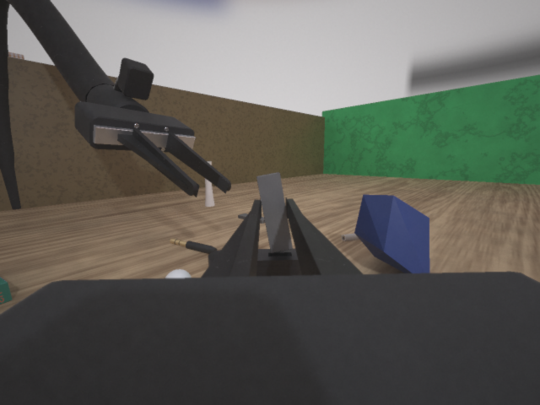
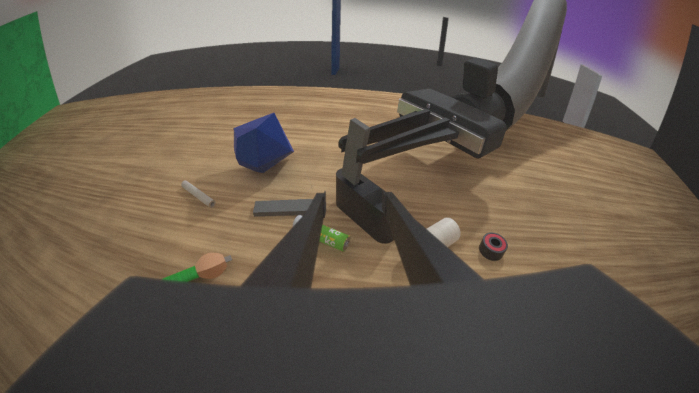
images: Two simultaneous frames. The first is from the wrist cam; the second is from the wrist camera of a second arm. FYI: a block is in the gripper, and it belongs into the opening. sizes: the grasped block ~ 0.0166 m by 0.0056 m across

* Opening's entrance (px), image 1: (279, 254)
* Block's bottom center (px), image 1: (281, 249)
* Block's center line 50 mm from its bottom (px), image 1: (269, 185)
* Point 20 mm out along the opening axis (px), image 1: (279, 228)
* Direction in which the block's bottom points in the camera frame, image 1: [0.18, 0.96, 0.20]
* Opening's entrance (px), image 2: (355, 179)
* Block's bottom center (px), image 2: (349, 178)
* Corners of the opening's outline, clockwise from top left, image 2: (346, 175), (351, 173), (364, 182), (358, 185)
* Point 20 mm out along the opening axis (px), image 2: (356, 160)
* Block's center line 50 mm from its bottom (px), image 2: (358, 132)
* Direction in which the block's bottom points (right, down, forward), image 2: [-0.13, 0.68, 0.73]
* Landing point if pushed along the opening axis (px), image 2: (349, 180)
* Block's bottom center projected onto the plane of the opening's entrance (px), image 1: (281, 251)
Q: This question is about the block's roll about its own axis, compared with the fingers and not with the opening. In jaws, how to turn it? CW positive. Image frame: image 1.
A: +5°
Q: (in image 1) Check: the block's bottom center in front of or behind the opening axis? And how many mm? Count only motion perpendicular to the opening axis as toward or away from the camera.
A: Behind, 5 mm
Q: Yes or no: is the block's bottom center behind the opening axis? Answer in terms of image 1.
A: Yes
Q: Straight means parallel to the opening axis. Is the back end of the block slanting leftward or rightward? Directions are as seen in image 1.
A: It slants leftward.
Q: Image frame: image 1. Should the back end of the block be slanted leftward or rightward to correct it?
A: It should be slanted rightward.
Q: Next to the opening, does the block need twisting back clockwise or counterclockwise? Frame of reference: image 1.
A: clockwise
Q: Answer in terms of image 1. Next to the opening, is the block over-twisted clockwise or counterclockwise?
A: counterclockwise
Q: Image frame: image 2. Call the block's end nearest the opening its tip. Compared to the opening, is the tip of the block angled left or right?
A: Left.
